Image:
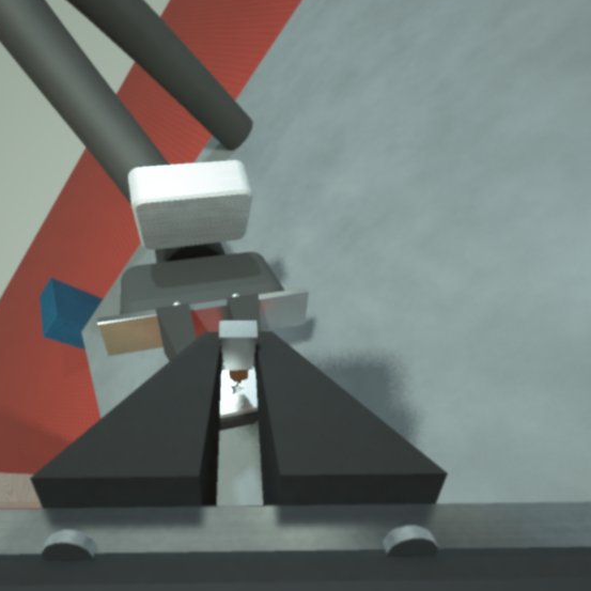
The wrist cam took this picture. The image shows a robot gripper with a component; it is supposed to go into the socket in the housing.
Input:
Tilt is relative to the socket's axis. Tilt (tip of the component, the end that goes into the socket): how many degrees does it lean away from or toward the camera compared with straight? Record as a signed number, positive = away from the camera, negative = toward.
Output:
9°
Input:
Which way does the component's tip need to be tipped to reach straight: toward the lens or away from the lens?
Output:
Toward the lens, by 9°.
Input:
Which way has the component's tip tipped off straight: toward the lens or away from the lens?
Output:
Away from the lens, by 9°.
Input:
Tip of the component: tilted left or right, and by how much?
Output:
Right by 3°
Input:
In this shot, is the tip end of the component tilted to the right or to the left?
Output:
It's tilted to the right.
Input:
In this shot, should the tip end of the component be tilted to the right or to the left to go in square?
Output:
It should be tilted to the left.
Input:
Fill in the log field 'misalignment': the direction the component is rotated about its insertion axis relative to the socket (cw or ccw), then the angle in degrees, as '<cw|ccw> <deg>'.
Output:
cw 12
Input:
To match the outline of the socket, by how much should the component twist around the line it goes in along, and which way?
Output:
Anticlockwise, 12°.
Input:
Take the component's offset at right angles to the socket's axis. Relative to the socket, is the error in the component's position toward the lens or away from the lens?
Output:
Away from the lens
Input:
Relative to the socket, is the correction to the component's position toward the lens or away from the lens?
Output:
Toward the lens
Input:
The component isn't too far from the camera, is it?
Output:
Yes, it is.
